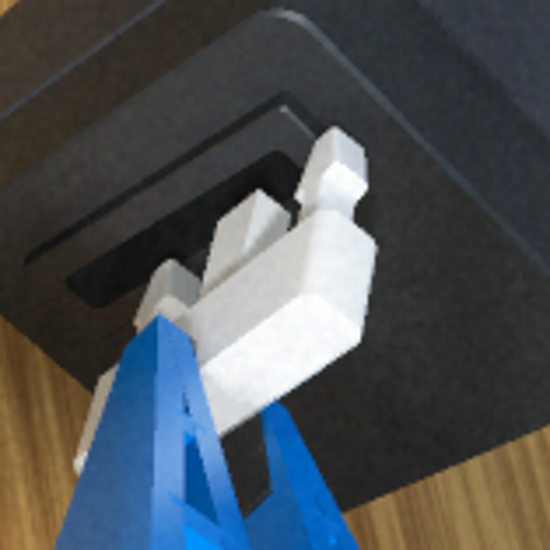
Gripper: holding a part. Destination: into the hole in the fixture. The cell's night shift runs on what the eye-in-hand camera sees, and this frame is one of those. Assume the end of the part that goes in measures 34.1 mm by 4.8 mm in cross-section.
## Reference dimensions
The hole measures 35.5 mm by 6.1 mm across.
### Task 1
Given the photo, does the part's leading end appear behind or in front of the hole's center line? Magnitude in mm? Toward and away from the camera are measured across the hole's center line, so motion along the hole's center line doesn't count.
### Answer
In front, 6.7 mm
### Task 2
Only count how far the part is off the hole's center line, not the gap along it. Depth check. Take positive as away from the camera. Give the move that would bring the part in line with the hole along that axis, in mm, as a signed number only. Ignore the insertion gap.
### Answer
+6.7
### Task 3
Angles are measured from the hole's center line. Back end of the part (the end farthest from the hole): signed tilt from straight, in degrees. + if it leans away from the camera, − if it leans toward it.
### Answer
-2°
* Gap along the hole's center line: 0.8 mm
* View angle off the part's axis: 40°
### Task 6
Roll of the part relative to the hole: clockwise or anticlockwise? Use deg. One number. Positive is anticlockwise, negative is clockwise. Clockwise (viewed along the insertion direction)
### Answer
6
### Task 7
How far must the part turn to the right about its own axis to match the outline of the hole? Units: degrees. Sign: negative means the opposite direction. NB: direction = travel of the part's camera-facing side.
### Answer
6
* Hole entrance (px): [182, 234]
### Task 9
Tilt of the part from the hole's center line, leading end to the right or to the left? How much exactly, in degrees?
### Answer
Left, 2°
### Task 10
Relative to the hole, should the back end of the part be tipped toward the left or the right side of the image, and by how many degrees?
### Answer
Toward the left side, 2 degrees
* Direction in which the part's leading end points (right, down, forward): [0.24, -0.70, 0.68]
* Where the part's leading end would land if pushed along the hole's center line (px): [256, 210]
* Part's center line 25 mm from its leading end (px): [217, 370]
